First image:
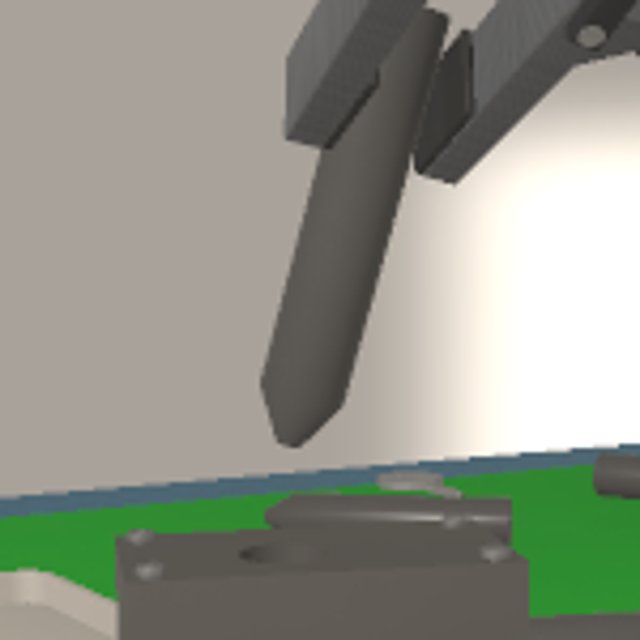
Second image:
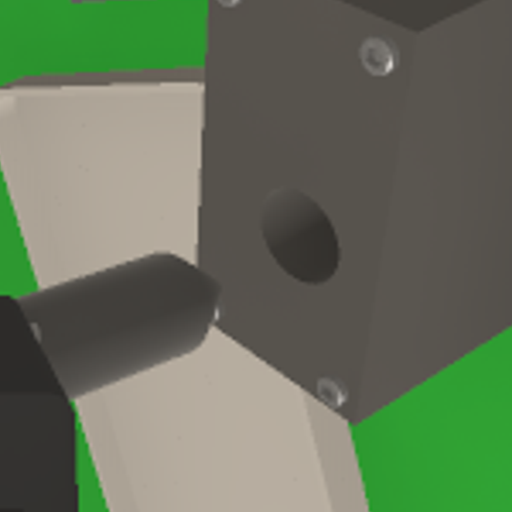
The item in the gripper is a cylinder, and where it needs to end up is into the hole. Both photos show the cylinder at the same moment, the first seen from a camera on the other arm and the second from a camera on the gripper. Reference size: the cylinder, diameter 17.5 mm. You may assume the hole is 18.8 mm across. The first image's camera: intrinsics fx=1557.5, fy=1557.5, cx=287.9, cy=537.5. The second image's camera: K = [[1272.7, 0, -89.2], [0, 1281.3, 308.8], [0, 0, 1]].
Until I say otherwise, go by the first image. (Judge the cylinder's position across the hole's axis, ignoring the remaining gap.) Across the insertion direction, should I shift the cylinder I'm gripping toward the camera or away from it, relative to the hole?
I should shift it away from the camera.
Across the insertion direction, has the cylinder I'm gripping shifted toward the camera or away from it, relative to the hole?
It has shifted toward the camera.
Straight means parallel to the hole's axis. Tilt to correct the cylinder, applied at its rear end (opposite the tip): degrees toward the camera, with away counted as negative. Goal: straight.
-2.9°
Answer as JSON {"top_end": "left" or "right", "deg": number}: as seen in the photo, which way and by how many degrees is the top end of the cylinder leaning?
{"top_end": "right", "deg": 15.7}
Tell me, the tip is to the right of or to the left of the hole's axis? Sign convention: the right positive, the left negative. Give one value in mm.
+1.2
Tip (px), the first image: x=288, y=444
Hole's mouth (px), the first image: x=284, y=553
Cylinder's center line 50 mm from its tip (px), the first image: x=354, y=199
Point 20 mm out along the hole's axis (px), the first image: x=282, y=457
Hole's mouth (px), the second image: x=298, y=236
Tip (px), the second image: x=209, y=289
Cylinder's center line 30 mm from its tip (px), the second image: x=87, y=333
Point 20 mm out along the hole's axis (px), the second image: x=215, y=281
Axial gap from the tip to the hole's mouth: 22.9 mm
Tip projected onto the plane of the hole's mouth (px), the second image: x=306, y=236
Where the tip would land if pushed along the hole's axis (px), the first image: x=290, y=555
